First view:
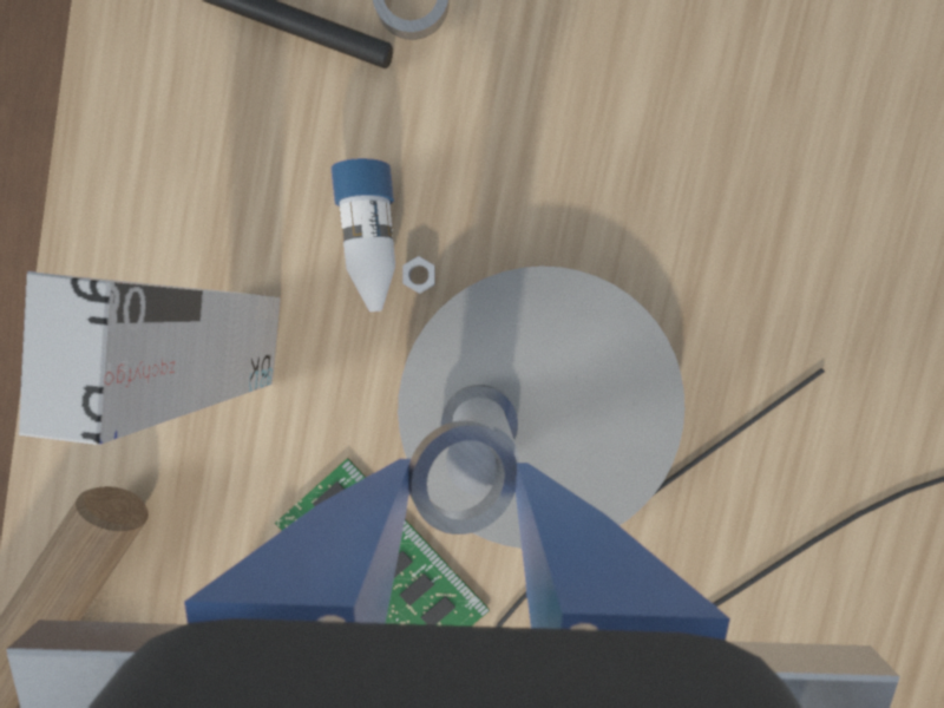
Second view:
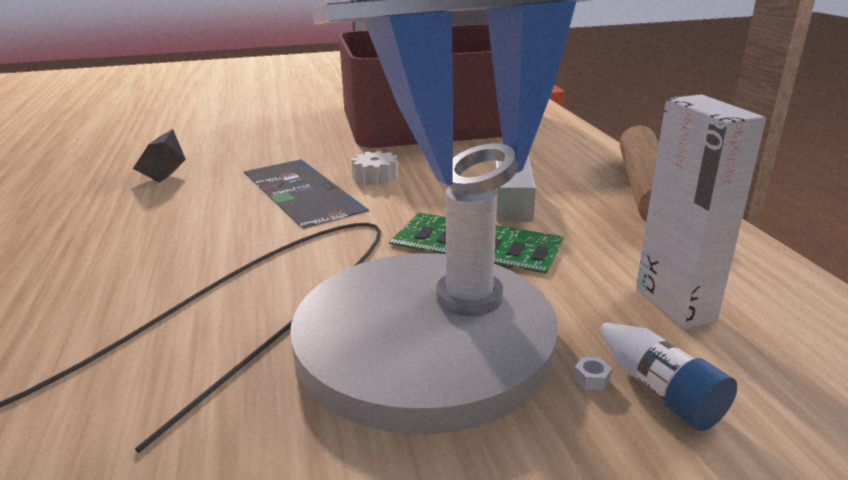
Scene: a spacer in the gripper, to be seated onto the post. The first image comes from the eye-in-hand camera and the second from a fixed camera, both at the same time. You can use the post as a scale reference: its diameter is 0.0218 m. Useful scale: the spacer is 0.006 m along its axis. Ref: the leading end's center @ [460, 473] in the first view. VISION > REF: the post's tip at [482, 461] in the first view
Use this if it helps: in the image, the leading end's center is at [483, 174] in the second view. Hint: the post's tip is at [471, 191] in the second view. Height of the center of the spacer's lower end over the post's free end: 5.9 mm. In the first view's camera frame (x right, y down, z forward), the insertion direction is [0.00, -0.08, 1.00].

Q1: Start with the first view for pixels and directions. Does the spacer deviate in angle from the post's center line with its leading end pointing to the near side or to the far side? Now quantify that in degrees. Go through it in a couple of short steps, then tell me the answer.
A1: Leading end at [460, 473]
10 mm back along its center line: [471, 485]
If it were straight, that would be at [459, 485]
The difference has a component of 0.6 px to the far side
At about 3.67 px/mm, that's 0.6 / 3.67 = 0.2 mm
Its tail end leans asin(0.2 / 10) = 1° that way, so its leading end points to the near side
So: 1° to the near side
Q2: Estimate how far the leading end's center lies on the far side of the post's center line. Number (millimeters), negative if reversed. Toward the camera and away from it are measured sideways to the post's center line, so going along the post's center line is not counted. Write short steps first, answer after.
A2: The first view: leading end at [460, 473], post at [482, 461]
The second view: leading end at [483, 174], post at [471, 191]
Let g be the gap along the axis, d the offset away from the first view's camera, and s the offset to the right in the first view
s ≈ -6.6 mm
In the first view it looks 2.9 mm out along the axis: 0.29 g + 0.95 d + 0.07 s = 2.9
In the second view it looks 7.3 mm out along the axis: 0.92 g + 0.34 d - 0.2 s = 7.3
Solving: g = 5.9 mm, d = 1.8 mm
So: +1.8
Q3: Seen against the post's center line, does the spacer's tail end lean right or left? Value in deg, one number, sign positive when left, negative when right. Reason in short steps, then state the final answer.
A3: Leading end at [460, 473]
10 mm back along its center line: [471, 485]
If it were straight, that would be at [459, 485]
The difference has a component of 12.0 px right
At about 3.76 px/mm, that's 12.0 / 3.76 = 3.2 mm
Its tail end leans asin(3.2 / 10) = 19° that way, so its leading end points left
So: -19
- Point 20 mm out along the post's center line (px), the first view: [484, 484]
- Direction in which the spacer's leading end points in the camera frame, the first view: [-0.32, -0.09, 0.94]
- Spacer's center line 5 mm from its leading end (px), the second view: [479, 164]
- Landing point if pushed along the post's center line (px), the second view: [482, 187]
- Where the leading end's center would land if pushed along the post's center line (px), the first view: [460, 466]
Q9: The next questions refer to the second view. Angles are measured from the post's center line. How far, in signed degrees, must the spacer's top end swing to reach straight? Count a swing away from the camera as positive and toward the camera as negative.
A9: +9°
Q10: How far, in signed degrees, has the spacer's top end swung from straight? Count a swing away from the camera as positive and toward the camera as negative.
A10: -9°
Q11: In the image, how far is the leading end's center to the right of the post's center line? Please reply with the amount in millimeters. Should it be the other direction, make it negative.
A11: +4.8
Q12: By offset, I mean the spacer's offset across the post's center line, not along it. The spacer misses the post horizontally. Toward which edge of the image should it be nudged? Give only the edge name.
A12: left
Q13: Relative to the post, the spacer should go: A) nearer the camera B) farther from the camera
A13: A
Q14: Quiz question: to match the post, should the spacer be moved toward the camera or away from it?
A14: Toward it
